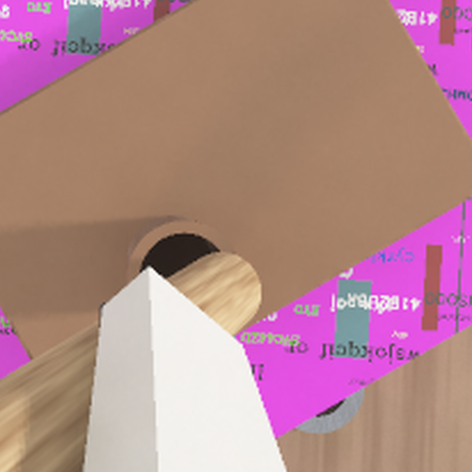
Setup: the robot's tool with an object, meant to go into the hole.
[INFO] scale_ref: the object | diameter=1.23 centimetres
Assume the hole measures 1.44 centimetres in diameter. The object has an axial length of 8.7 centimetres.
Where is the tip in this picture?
[222, 290]

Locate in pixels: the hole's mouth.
[184, 277]

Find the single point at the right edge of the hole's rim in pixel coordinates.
[229, 277]

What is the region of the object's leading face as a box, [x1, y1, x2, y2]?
[185, 252, 261, 328]

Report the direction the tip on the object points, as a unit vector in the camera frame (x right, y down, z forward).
[0.34, -0.09, 0.94]

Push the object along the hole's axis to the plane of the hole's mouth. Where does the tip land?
[221, 289]

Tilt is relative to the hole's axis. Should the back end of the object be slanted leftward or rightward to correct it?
It should be slanted rightward.

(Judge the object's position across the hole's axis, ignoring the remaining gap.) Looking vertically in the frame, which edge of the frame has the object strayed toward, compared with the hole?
The bottom edge

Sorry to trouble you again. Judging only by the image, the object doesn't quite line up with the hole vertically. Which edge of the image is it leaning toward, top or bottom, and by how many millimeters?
Bottom, 1.8 mm

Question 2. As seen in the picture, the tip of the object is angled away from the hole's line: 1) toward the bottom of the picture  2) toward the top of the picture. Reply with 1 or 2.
2

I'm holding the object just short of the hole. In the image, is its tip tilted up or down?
Up
